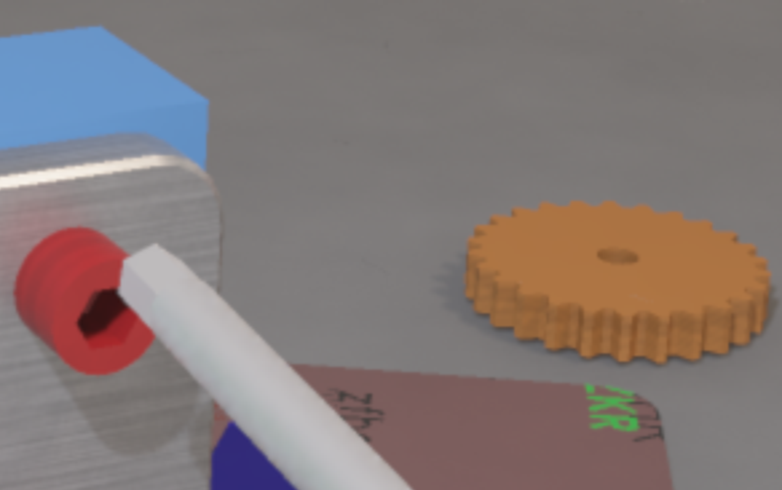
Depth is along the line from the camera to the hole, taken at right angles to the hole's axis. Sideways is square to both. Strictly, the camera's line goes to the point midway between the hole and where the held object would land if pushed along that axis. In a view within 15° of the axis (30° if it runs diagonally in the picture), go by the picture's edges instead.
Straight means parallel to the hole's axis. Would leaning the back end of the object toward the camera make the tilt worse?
Yes
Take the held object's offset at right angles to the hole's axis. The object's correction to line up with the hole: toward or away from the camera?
Away
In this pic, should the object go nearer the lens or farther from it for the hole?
Farther
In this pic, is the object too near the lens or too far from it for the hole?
Too near
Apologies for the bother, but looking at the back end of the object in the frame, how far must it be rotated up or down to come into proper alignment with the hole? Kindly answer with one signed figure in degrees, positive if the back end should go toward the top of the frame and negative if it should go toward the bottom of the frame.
+3.6°
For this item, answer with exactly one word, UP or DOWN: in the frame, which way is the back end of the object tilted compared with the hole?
DOWN
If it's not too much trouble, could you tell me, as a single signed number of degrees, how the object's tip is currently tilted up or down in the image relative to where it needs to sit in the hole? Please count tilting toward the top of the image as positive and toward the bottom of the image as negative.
+3.6°
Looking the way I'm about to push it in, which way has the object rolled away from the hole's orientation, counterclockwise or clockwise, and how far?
Counterclockwise, 23.3°.
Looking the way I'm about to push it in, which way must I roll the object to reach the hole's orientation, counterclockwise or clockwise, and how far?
Clockwise, 23.3°.
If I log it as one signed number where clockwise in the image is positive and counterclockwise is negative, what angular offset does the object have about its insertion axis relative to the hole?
-23.3°
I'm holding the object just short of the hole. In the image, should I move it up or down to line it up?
down
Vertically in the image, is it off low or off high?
High
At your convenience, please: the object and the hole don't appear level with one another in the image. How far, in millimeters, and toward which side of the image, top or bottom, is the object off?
Toward the top, 6.1 mm
